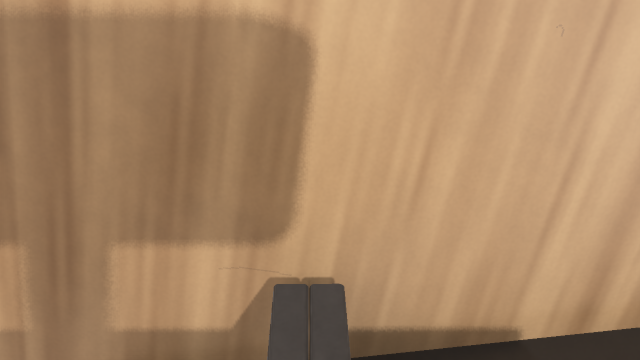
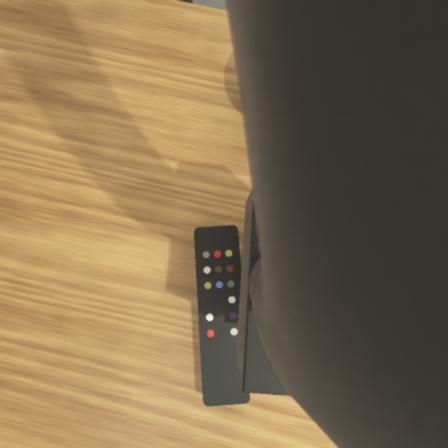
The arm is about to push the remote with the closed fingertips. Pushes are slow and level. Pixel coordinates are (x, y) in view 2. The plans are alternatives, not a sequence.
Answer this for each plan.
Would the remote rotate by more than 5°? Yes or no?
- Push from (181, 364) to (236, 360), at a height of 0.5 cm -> Yes
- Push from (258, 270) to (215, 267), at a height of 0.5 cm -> Yes
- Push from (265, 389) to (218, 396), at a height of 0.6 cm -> Yes
